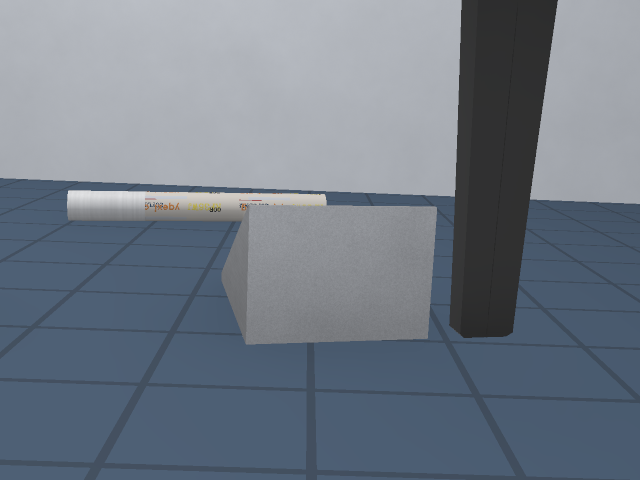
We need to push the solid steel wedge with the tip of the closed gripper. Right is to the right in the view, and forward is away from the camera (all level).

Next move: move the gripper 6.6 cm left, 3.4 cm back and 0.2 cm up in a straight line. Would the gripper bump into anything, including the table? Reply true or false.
false
